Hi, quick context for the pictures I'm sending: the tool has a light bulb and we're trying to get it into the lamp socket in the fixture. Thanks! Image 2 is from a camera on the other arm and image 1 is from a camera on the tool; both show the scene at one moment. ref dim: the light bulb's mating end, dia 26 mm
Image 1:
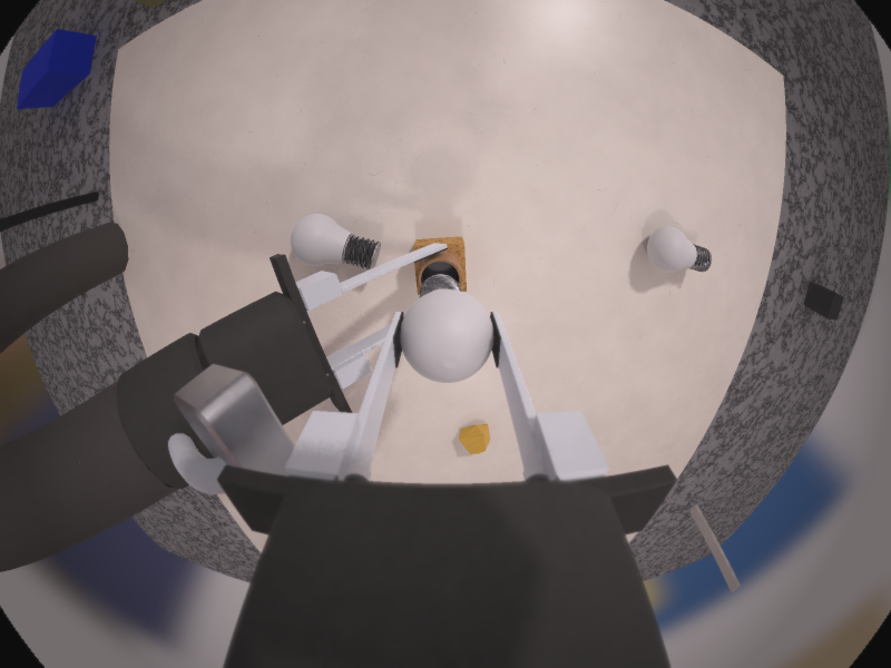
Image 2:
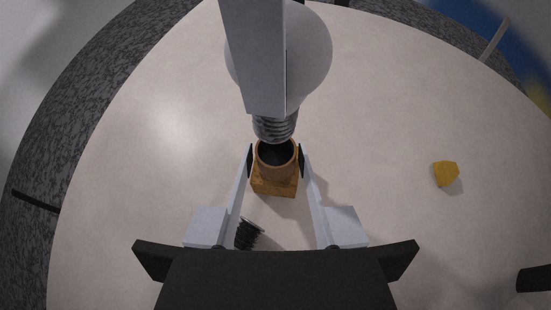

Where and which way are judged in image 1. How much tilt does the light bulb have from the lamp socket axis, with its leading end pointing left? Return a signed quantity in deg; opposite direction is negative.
3.7

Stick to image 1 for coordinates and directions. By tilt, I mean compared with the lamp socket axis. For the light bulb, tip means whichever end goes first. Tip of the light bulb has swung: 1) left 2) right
1

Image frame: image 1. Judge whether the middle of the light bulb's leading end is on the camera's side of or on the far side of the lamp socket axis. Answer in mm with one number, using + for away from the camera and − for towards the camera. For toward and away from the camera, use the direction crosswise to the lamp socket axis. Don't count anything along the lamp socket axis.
0

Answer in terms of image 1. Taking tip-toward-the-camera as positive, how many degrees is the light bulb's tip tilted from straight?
3.1 degrees

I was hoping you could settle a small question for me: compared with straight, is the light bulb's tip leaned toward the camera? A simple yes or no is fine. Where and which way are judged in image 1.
Yes
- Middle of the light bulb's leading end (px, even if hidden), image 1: (440, 292)
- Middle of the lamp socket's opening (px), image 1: (440, 279)
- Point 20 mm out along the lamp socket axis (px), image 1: (440, 288)
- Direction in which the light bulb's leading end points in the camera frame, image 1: [-0.08, -0.48, 0.87]
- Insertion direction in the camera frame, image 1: [-0.01, -0.43, 0.90]
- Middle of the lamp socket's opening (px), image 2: (275, 149)
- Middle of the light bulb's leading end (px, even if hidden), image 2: (273, 127)
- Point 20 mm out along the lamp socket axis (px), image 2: (274, 135)
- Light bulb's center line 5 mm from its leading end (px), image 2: (274, 122)
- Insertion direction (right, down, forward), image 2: [0.03, 0.43, 0.90]
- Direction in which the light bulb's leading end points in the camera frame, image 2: [-0.04, 0.47, 0.88]
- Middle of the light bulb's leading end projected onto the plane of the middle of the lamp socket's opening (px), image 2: (275, 148)
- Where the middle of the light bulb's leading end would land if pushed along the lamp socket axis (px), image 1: (440, 279)
